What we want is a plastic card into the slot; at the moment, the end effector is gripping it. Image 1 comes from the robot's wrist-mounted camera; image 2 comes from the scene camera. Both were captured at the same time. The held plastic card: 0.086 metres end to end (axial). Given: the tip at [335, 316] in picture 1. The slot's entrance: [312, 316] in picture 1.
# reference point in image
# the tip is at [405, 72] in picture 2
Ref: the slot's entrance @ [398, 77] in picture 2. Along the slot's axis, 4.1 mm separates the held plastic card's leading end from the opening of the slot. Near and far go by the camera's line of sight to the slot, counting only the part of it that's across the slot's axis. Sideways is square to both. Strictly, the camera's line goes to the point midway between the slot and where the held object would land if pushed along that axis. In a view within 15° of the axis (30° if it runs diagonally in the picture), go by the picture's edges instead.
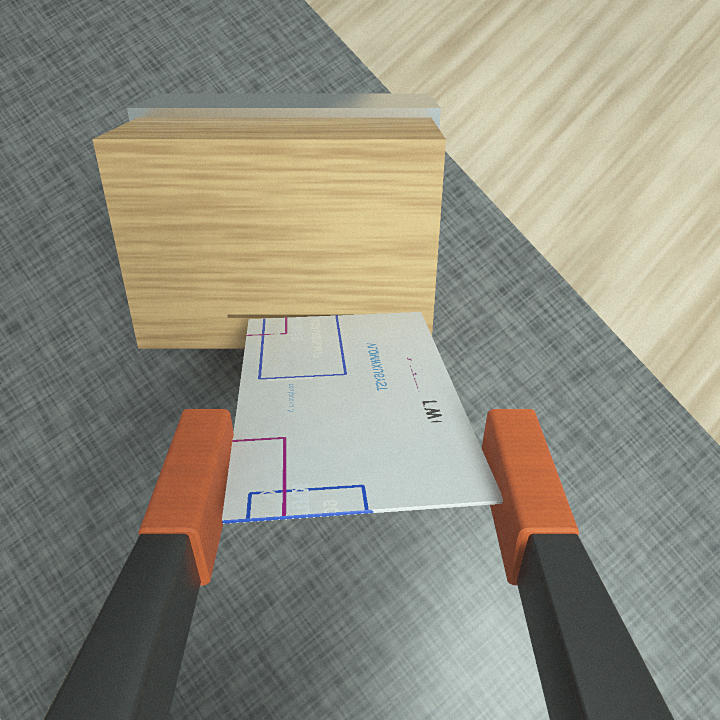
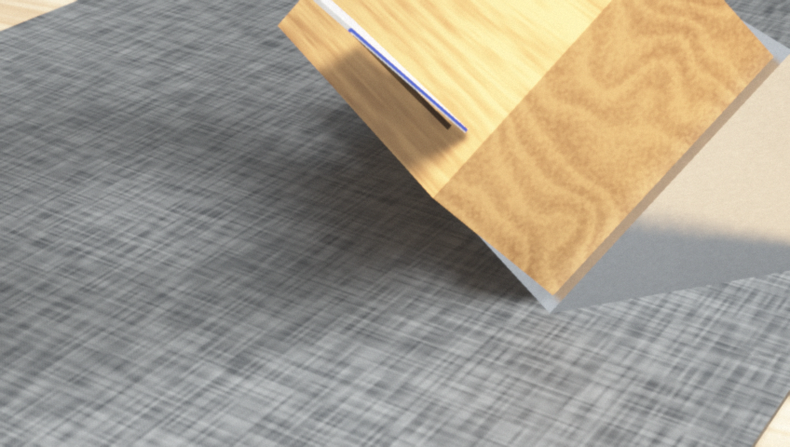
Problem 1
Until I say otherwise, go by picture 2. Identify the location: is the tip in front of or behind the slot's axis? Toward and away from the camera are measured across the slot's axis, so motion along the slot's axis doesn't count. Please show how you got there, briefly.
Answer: Picture 2: tip at [405, 72], slot at [398, 77]
Picture 1: tip at [335, 316], slot at [312, 316]
Let g be the gap along the axis, d the offset away from picture 2's camera, and s the offset downward in picture 2
s ≈ -1.7 mm
In picture 2 it looks -0.6 mm out along the axis: 0.85 g + 0.52 d = -0.6
In picture 1 it looks 7.3 mm across the axis (right is positive): -0.98 d + 0.21 s = 7.3
Solving: g = 4.1 mm, d = -7.8 mm
Answer: in front

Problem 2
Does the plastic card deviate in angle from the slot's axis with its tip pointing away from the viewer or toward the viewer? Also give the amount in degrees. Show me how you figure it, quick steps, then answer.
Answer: Tip at [405, 72]
20 mm back along its center line: [344, 19]
If it were straight, that would be at [340, 15]
The difference has a component of 4.8 px toward the viewer
At about 2.42 px/mm, that's 4.8 / 2.42 = 2.0 mm
Its back end leans asin(2.0 / 20) = 6° that way, so its tip points away from the viewer
Answer: away, 6 degrees

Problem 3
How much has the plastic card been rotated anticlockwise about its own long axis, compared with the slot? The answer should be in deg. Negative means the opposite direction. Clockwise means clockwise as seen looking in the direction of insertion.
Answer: 0
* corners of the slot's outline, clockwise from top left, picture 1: [230, 314], [393, 314], [393, 318], [231, 318]
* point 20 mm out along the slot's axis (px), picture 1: [307, 346]
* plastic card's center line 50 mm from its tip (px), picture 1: [349, 406]
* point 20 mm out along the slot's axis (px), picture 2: [335, 22]
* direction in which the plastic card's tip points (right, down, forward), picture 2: [0.60, 0.46, 0.65]
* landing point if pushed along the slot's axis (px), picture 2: [418, 84]
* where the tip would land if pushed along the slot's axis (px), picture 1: [336, 310]

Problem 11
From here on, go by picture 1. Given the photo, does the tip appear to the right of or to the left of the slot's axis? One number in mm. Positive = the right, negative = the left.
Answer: 7.5

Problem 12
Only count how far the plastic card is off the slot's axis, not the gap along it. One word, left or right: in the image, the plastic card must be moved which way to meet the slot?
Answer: left
